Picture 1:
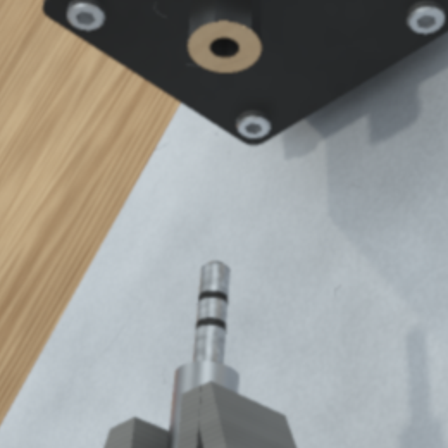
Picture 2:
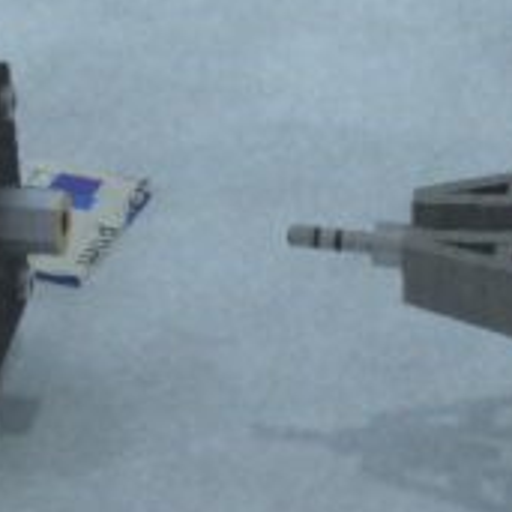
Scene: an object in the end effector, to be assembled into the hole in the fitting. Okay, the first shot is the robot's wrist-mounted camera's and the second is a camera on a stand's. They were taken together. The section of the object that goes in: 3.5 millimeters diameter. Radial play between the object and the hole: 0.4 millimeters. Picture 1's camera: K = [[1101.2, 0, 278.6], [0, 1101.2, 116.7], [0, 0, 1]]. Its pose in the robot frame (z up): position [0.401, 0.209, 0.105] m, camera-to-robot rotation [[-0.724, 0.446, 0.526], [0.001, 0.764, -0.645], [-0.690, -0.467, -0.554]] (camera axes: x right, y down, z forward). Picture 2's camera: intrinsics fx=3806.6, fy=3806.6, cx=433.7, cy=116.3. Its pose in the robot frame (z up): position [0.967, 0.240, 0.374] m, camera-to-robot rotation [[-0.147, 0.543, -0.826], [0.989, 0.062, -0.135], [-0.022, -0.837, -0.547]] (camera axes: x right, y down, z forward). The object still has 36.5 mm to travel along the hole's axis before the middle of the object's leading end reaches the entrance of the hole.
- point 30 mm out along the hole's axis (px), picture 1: (217, 224)
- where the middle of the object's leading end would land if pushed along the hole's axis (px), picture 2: (64, 220)
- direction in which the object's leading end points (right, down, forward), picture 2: [-0.98, -0.09, 0.18]
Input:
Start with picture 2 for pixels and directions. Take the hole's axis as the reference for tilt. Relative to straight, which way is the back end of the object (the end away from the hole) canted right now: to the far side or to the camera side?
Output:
Camera side
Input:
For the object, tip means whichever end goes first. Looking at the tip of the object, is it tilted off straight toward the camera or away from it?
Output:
Away
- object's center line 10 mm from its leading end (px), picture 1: (209, 342)
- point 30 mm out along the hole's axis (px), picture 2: (248, 236)
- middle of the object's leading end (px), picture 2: (289, 235)
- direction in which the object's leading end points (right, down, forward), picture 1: [0.04, -0.78, 0.62]
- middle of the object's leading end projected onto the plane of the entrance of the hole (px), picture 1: (225, 44)
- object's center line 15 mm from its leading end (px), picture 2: (382, 244)
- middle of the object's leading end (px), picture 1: (216, 266)
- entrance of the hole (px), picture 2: (63, 223)
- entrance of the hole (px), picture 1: (224, 47)
